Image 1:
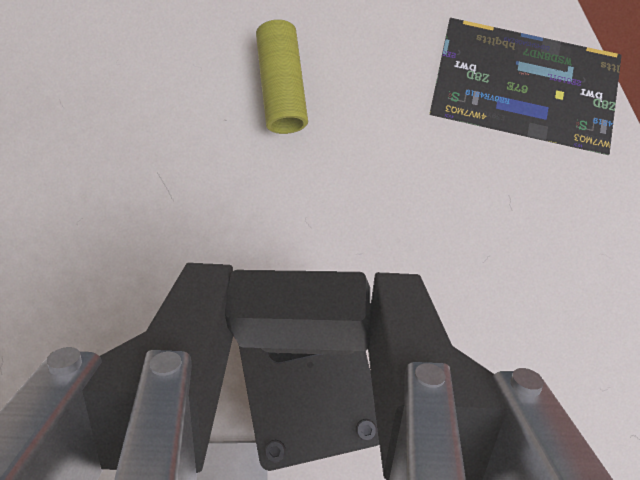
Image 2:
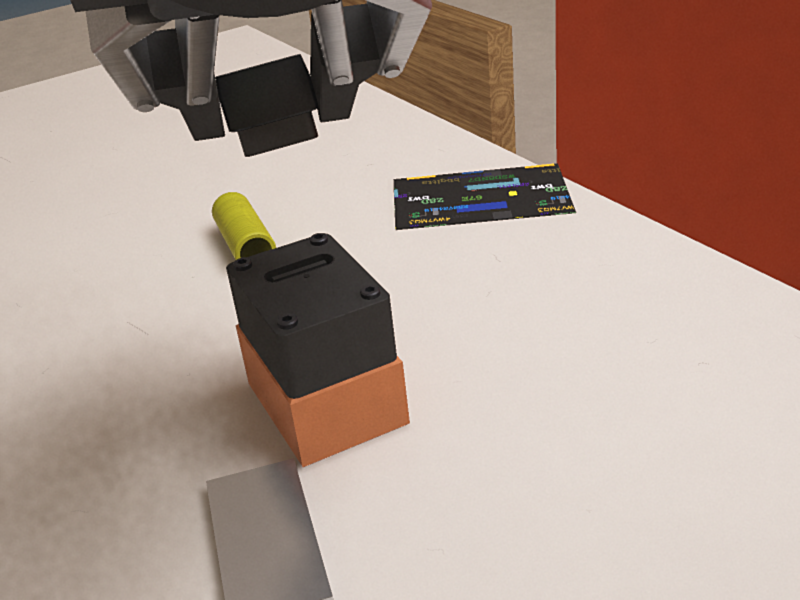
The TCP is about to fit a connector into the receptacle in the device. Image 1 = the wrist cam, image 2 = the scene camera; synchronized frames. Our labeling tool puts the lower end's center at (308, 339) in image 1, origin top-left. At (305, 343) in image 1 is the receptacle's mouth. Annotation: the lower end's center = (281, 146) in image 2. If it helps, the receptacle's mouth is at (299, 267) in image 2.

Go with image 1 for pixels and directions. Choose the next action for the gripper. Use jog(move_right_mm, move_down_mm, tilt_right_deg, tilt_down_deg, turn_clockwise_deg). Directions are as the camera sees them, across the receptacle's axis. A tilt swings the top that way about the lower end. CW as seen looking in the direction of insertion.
jog(-1.4, 0.1, 5, 17, -15)
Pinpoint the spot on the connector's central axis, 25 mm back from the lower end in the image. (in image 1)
(296, 296)
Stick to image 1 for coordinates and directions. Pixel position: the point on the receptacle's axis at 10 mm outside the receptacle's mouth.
(305, 342)
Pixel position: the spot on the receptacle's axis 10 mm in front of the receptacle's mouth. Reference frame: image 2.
(294, 242)
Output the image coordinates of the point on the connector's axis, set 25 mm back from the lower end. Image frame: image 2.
(259, 68)
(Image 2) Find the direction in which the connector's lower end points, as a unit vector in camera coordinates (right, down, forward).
[0.25, 0.93, 0.29]
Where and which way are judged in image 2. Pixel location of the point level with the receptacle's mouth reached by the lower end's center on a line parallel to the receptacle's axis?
(302, 266)
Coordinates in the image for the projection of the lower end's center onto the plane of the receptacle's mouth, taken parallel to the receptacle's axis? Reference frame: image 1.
(310, 343)
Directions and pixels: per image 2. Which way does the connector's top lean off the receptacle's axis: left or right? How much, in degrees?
left, 6 degrees
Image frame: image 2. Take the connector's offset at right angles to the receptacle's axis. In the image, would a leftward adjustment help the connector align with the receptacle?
Yes
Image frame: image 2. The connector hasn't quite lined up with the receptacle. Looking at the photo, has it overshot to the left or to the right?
It has overshot to the right.
